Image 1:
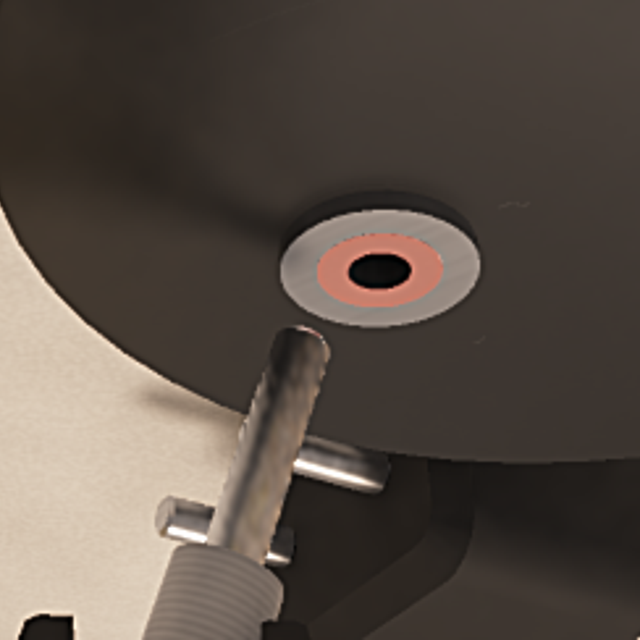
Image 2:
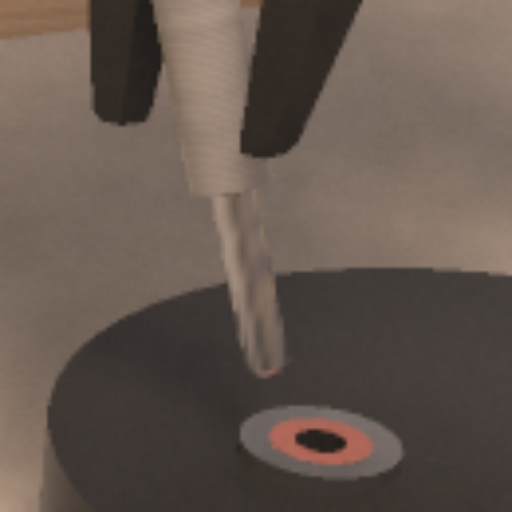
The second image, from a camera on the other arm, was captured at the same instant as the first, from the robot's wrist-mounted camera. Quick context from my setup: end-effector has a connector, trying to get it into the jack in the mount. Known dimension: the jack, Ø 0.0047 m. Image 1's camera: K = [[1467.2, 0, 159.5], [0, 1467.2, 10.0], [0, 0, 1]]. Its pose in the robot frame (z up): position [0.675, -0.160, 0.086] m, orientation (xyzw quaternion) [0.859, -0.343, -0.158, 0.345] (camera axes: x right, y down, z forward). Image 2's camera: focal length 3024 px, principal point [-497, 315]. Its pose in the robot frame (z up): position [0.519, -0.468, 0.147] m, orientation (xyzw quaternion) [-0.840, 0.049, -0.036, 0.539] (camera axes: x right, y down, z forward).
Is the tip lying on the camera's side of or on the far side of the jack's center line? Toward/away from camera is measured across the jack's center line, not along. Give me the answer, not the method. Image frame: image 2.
far side

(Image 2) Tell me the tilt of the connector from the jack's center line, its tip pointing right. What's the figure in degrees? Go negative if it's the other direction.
+17

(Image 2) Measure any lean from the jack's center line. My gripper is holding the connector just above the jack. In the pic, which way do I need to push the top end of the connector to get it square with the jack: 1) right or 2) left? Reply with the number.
1

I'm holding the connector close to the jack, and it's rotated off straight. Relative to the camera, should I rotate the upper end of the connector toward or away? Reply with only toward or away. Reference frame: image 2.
toward
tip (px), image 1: [304, 338]
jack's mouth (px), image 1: [379, 271]
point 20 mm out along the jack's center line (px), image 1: [402, 531]
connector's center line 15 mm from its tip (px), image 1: [241, 531]
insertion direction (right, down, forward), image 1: [0.03, -0.70, 0.71]
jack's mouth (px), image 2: [320, 441]
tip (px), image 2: [268, 370]
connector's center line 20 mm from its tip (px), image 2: [227, 162]
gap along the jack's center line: 5.7 mm
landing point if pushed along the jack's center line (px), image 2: [261, 425]
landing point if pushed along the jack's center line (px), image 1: [301, 271]
